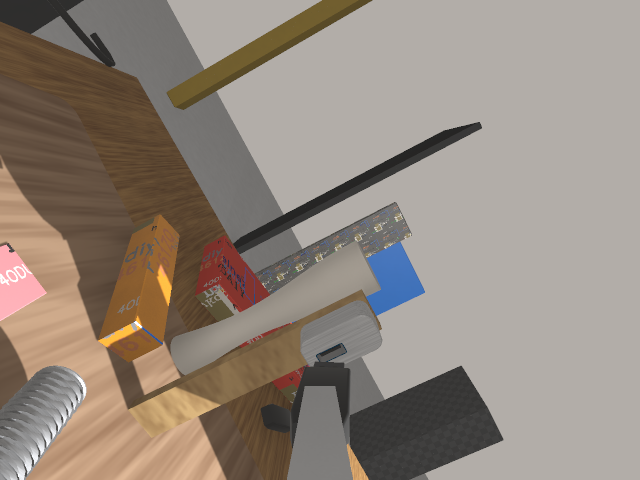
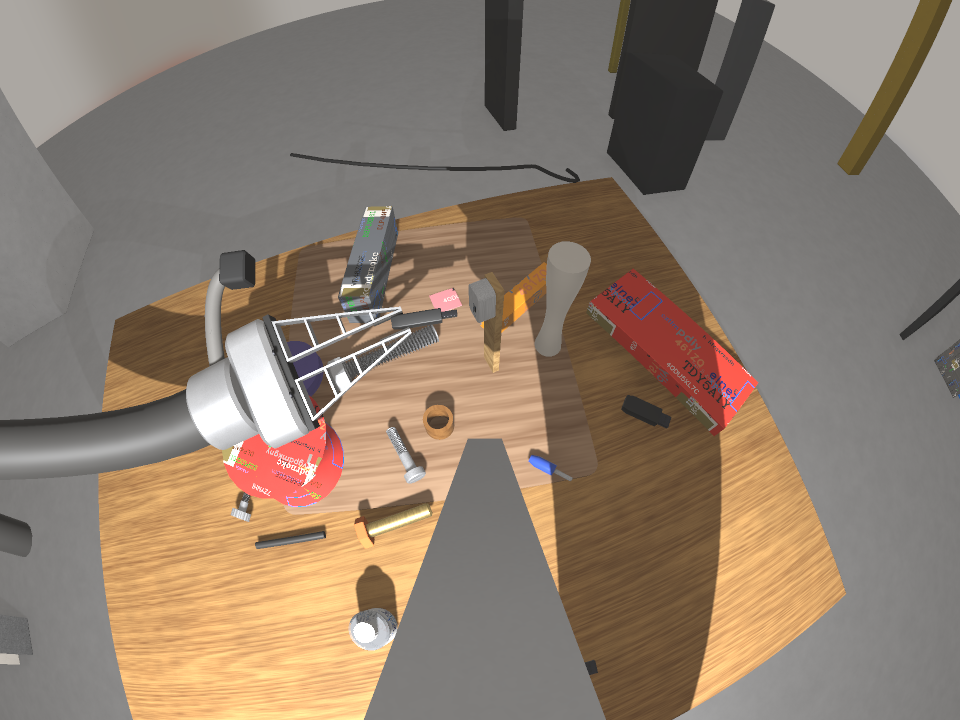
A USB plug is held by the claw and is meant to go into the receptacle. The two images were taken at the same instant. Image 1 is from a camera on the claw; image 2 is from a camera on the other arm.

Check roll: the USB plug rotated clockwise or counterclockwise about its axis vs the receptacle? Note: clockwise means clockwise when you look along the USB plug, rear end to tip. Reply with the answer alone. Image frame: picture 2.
Clockwise
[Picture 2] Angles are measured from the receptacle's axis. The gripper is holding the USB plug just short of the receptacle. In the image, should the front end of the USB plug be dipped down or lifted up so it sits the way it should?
up
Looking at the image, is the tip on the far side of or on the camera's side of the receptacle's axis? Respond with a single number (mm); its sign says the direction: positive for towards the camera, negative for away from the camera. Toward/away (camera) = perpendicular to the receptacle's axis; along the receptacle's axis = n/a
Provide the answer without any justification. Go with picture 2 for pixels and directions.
-1.9
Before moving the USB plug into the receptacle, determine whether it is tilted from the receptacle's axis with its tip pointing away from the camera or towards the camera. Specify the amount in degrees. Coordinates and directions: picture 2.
Towards, 8 deg
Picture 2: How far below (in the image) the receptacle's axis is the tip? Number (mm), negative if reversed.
-2.7
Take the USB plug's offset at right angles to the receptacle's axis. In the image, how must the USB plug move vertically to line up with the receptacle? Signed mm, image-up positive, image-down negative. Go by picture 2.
-2.7 mm
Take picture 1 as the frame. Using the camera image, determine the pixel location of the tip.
(329, 367)
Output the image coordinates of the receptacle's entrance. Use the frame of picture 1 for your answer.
(331, 353)
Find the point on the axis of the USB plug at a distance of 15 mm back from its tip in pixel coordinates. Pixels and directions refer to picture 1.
(326, 383)
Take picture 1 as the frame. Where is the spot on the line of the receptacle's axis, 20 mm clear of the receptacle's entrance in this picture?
(334, 383)
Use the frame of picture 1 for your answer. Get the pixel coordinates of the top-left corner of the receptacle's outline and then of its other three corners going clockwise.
(316, 355), (341, 343), (346, 351), (321, 363)
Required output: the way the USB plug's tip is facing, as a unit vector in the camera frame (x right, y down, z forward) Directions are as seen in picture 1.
[0.09, -0.08, 0.99]
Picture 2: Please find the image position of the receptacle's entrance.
(474, 309)
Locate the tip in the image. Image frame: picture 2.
(456, 313)
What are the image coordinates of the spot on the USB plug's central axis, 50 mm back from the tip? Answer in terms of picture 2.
(393, 323)
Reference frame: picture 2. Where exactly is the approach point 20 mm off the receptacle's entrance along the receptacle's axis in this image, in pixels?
(451, 319)
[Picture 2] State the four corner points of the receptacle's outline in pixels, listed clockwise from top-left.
(473, 303), (475, 307), (475, 316), (473, 312)
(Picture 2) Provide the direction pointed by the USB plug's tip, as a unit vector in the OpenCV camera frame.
[0.98, -0.16, 0.10]
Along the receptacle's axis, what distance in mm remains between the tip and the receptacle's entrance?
13.5 mm
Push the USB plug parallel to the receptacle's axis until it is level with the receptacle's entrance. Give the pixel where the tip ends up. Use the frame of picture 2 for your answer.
(472, 306)
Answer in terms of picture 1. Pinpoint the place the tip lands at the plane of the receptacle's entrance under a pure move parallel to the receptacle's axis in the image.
(327, 348)
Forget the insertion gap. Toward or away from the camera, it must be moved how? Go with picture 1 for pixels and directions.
Away from the camera
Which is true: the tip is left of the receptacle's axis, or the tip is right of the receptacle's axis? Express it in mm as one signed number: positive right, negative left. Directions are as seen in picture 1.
-1.4
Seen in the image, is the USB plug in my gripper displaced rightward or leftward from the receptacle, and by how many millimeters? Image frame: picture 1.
Leftward, 1.4 mm
